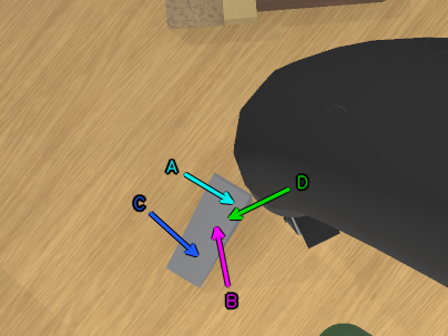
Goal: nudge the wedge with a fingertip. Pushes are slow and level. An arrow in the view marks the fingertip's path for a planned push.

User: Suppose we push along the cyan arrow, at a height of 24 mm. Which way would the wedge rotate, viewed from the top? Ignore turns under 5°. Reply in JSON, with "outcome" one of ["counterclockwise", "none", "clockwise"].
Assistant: {"outcome": "clockwise"}
